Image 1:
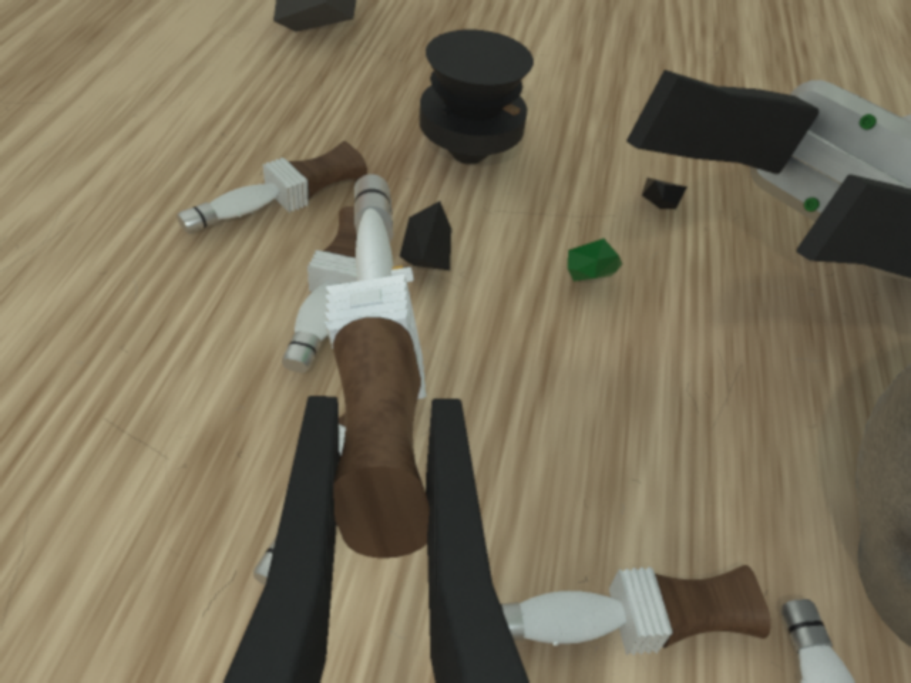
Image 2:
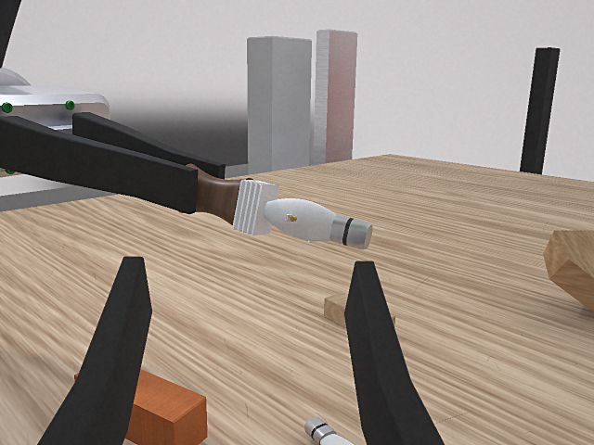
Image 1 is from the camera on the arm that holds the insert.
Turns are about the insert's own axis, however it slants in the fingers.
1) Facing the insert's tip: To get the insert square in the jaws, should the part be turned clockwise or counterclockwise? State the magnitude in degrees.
Counterclockwise, 11°
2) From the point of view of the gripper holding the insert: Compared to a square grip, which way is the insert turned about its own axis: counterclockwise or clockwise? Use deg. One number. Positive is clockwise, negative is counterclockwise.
-11
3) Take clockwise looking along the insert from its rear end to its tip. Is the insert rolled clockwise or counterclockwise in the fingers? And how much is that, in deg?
Counterclockwise, 11°
